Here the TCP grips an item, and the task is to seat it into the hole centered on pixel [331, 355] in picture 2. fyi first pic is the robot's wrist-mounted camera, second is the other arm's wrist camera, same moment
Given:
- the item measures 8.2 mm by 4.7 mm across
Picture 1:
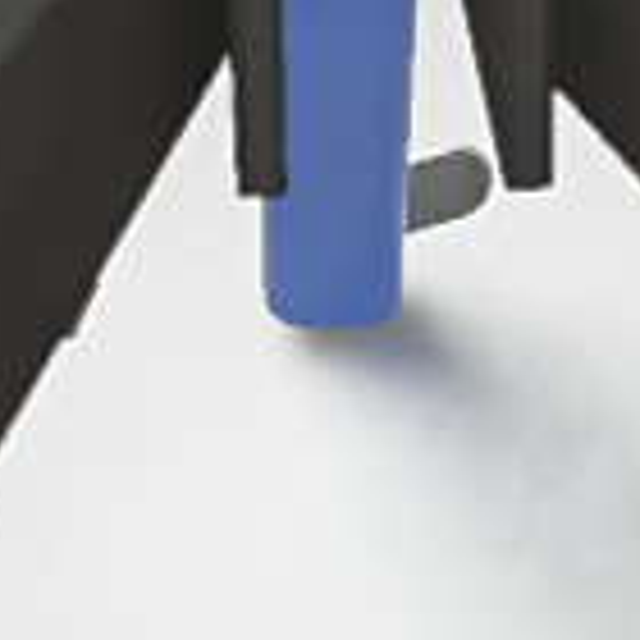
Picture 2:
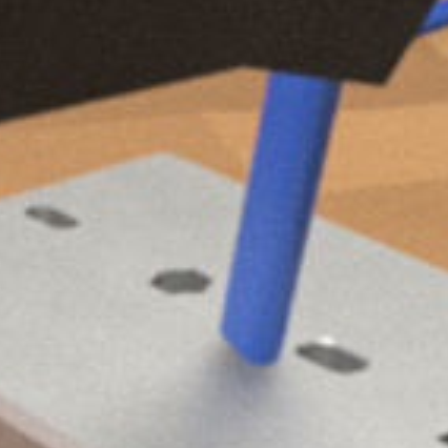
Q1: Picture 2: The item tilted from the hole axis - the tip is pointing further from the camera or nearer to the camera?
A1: further
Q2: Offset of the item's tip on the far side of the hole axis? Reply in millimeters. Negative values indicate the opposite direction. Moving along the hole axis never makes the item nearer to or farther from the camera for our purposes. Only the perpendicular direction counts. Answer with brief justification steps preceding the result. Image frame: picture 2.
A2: Picture 2: tip at (250, 339), hole at (331, 355)
Picture 1: tip at (332, 290), hole at (421, 190)
Let g be the gap along the axis, d the offset away from picture 2's camera, and s the offset to the right in picture 2
s ≈ -8.7 mm
In picture 2 it looks 1.2 mm out along the axis: 0.9 g + 0.44 d + 0.01 s = 1.2
In picture 1 it looks -7.2 mm across the axis (right is positive): -0.57 d + 0.82 s = -7.2
Solving: g = 1.4 mm, d = 0.1 mm
=> 0.1
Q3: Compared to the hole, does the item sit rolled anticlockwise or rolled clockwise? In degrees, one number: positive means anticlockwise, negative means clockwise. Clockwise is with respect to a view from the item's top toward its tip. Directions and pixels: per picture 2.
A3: -5
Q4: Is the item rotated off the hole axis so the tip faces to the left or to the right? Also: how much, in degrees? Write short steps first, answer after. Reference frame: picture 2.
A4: Tip at (250, 339)
30 mm back along its center line: (298, 109)
If it were straight, that would be at (260, 66)
The difference has a component of 41.2 px to the right
At about 10.35 px/mm, that's 41.2 / 10.35 = 4.0 mm
Its top leans asin(4.0 / 30) = 8° that way, so its tip points to the left
=> 8° left
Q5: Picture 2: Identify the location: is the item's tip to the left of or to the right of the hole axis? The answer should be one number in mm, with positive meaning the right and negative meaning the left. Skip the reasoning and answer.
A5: -8.7
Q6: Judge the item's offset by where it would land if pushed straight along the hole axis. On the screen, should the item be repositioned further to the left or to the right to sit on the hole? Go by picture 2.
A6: It should be repositioned further to the right.
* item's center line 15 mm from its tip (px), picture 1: (335, 140)
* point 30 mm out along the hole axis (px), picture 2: (348, 82)
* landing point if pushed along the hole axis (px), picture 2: (249, 351)
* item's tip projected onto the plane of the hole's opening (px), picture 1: (338, 304)
